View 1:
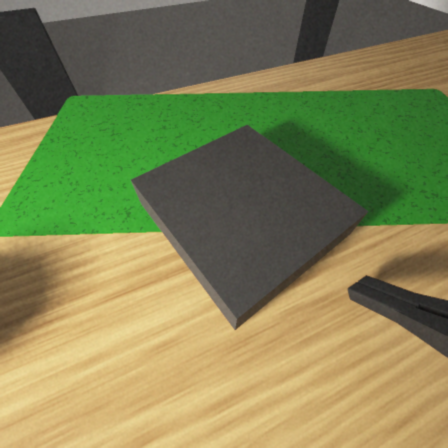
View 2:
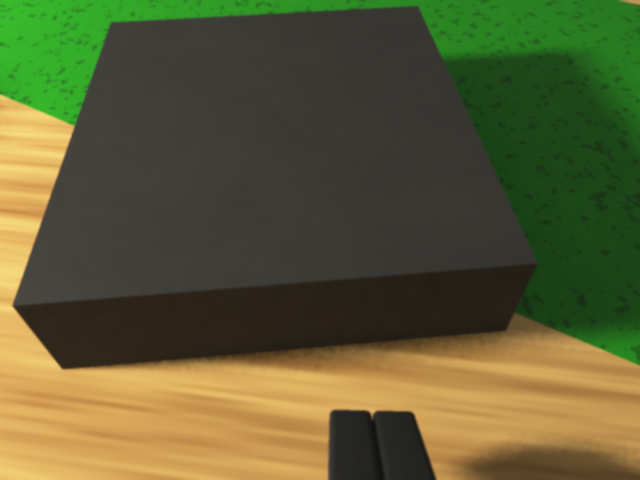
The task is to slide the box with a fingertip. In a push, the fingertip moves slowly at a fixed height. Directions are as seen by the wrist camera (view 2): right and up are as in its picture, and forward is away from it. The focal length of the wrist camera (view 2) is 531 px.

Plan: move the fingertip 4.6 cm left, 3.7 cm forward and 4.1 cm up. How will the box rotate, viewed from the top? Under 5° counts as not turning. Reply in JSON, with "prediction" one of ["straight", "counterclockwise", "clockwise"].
{"prediction": "clockwise"}

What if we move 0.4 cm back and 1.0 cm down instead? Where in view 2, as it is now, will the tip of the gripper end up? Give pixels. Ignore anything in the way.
(373, 479)

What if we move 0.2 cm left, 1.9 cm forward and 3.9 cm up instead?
(357, 268)
